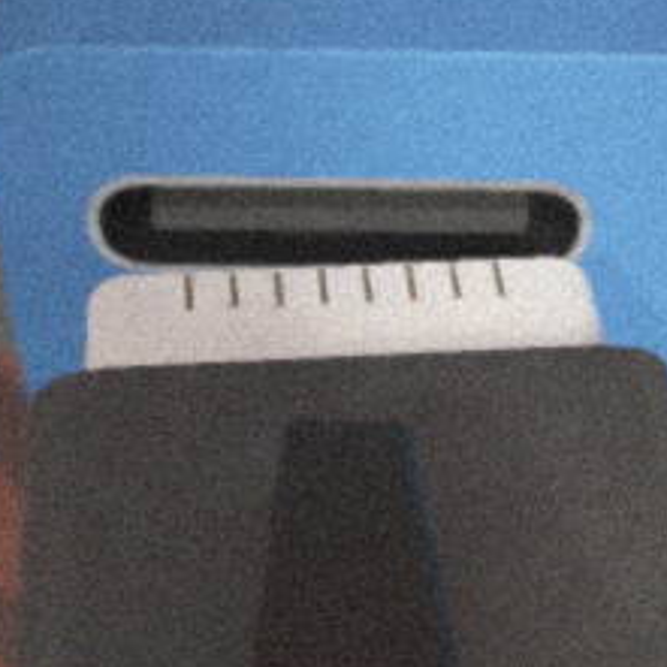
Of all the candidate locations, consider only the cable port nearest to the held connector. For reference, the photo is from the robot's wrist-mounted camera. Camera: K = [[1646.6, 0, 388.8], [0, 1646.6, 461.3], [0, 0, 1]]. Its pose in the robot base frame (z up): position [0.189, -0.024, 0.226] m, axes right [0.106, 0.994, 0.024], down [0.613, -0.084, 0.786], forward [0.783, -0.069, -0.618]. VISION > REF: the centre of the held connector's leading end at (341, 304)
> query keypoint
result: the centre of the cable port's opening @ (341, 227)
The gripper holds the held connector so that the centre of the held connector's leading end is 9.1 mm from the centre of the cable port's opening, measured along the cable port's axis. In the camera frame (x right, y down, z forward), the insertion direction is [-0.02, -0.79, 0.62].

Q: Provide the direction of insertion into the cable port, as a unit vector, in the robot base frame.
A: [0.00, 0.00, -1.00]

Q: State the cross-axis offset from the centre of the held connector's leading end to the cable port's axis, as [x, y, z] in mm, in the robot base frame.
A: [1.6, -0.2, 0.0]

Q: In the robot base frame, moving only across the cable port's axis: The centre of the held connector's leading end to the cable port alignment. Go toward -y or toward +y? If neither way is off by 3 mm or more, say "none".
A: none

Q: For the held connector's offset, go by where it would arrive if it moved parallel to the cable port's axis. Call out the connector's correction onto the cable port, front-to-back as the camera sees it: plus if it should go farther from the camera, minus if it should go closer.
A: +2 mm

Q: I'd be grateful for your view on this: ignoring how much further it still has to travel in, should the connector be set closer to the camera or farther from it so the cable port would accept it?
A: farther

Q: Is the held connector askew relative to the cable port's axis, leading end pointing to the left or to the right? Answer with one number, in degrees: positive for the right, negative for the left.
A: -4.8

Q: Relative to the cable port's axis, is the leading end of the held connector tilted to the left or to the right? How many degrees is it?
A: left, 4.8°

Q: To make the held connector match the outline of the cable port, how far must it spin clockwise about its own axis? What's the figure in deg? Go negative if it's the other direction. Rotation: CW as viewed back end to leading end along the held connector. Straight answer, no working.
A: -0.3

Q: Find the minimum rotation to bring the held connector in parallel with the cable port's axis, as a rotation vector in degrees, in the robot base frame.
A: [5, 4, 0]

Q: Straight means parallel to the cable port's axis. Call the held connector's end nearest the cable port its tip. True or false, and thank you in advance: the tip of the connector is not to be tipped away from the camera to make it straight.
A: True

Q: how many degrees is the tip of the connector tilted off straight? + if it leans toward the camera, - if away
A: -5.1°

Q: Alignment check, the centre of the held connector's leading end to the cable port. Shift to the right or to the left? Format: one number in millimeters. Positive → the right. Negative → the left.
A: 0
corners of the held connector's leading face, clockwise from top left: (84, 274), (591, 254), (578, 332), (94, 354)
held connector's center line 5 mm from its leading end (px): (348, 355)
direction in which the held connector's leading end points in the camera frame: [-0.11, -0.72, 0.68]
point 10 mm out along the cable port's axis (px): (341, 331)
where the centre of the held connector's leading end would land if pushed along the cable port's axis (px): (340, 211)
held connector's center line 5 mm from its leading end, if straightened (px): (341, 360)
